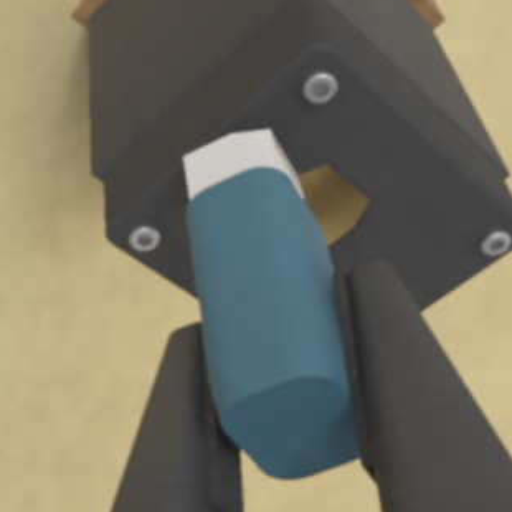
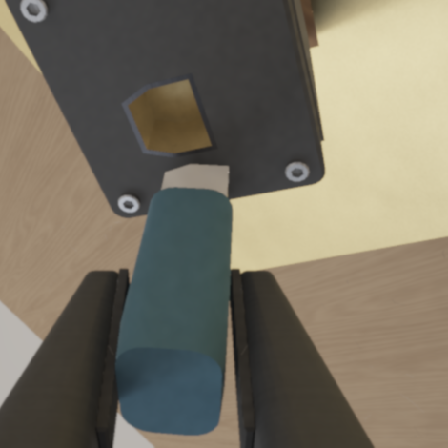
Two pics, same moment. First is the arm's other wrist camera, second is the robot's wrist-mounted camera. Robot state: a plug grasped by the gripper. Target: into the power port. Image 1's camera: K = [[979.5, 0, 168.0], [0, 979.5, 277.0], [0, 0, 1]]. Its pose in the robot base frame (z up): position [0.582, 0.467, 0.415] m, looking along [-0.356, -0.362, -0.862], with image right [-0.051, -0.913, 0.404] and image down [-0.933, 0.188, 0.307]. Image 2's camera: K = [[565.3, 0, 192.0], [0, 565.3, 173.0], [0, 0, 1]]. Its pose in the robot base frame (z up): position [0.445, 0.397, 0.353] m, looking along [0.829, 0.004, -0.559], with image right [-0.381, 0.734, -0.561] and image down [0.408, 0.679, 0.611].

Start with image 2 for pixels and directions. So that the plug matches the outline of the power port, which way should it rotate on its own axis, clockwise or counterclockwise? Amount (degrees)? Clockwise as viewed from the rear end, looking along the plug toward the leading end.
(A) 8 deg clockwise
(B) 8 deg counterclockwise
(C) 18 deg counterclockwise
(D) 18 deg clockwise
C

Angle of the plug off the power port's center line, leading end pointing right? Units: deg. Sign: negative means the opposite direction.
0

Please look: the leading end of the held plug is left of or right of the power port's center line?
right

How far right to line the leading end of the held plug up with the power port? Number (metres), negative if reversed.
-0.0084

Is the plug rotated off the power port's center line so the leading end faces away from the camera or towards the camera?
away

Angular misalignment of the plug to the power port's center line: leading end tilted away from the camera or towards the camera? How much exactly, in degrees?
away, 3 deg

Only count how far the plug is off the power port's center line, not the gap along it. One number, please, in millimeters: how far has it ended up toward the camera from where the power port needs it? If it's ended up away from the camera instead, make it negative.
-14.1 mm

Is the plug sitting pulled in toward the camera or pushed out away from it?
Pushed out away from the camera, 14.1 mm.
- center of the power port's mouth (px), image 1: (316,208)
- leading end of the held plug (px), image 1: (244,170)
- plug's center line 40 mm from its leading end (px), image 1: (289,382)
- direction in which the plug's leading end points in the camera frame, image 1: [-0.08, -0.71, 0.70]
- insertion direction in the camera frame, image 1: [-0.07, -0.68, 0.73]
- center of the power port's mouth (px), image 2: (168,120)
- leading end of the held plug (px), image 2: (196,193)
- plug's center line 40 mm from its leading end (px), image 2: (174,351)
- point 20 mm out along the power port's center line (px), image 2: (152,182)
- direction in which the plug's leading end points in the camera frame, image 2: [0.09, -0.56, 0.83]
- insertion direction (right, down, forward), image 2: [0.10, -0.60, 0.80]
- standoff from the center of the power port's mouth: 0.0034 m
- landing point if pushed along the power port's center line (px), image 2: (198,184)
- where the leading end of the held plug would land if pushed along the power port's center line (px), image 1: (241,157)

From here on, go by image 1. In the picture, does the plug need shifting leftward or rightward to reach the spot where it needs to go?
It needs shifting rightward.
